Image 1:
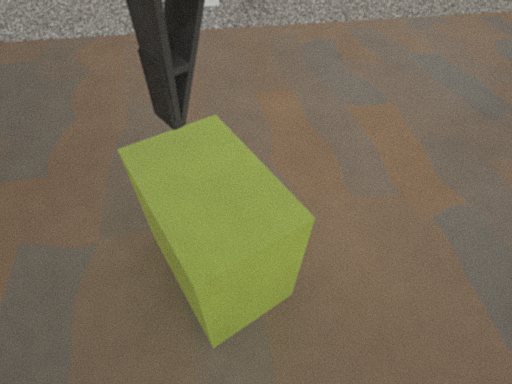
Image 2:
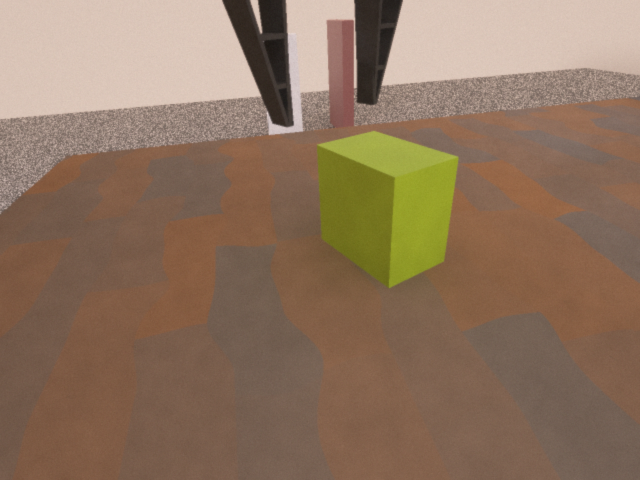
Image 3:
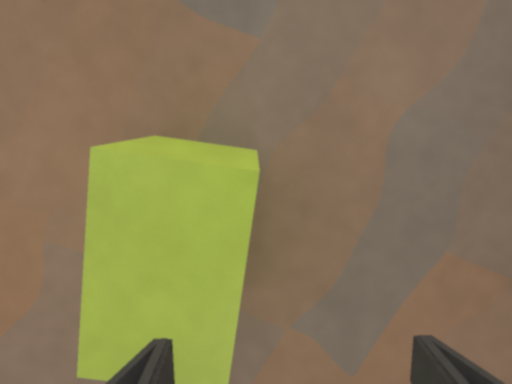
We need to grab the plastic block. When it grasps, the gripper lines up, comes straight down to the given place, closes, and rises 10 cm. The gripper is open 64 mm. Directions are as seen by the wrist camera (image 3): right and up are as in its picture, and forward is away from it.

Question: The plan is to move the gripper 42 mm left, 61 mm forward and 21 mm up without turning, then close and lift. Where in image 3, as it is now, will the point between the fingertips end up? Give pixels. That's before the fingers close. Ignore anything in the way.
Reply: (181, 248)

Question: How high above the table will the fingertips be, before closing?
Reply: 49 mm

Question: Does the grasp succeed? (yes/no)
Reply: yes

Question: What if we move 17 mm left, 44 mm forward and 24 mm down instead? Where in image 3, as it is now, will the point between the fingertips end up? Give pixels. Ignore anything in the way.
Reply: (238, 370)

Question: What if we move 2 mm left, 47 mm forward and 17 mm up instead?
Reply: (276, 264)

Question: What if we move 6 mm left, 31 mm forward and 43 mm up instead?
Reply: (265, 199)

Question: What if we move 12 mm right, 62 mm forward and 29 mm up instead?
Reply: (305, 230)

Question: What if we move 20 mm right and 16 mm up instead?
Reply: (367, 300)
